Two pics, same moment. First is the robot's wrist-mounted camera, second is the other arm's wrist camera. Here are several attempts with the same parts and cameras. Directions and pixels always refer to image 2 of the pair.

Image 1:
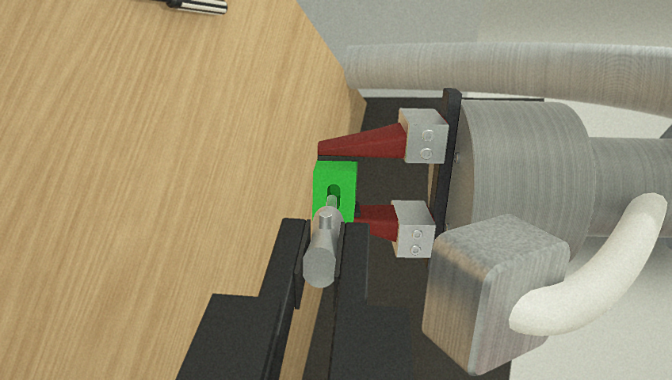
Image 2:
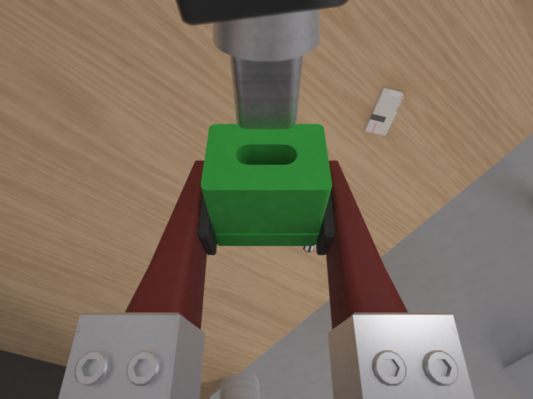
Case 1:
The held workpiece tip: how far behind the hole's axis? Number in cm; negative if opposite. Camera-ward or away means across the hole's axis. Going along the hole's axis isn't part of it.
0.00

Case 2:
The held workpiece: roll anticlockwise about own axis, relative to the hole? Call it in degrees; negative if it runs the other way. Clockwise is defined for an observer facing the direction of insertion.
0
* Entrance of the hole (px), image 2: (266, 154)
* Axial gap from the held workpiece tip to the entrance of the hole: 0.86 cm

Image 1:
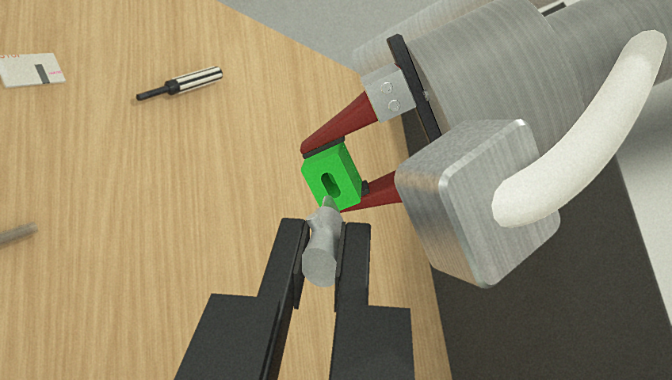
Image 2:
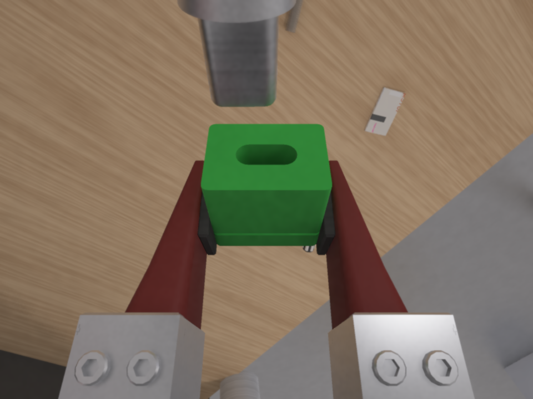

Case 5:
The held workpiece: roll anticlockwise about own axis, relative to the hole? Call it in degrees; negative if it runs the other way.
1
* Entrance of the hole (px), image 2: (266, 154)
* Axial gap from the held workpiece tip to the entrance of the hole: 1.36 cm
